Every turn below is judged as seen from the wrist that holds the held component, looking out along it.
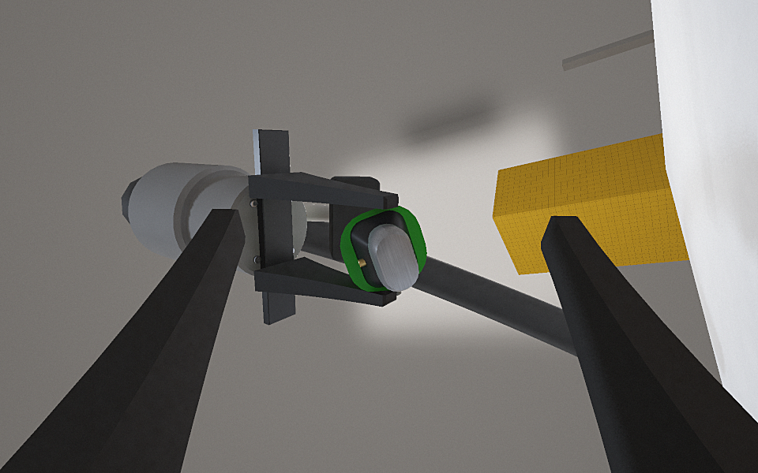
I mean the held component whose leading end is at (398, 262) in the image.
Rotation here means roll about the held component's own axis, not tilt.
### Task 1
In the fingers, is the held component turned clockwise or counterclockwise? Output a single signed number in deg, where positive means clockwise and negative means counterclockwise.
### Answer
+19
